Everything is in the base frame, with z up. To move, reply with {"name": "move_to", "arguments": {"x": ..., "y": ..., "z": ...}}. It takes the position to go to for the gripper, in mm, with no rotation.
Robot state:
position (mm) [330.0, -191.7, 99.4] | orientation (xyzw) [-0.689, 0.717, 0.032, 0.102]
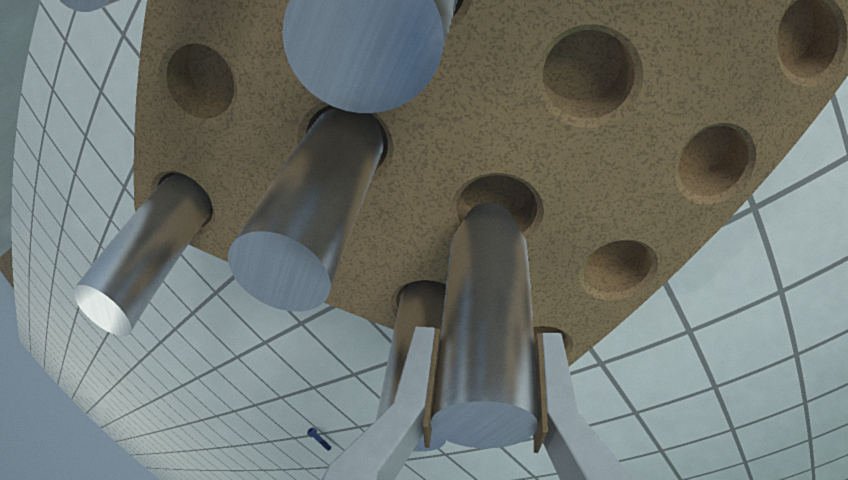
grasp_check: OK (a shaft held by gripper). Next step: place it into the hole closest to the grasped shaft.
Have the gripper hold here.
{"name": "move_to", "arguments": {"x": 330.0, "y": -191.7, "z": 99.4}}
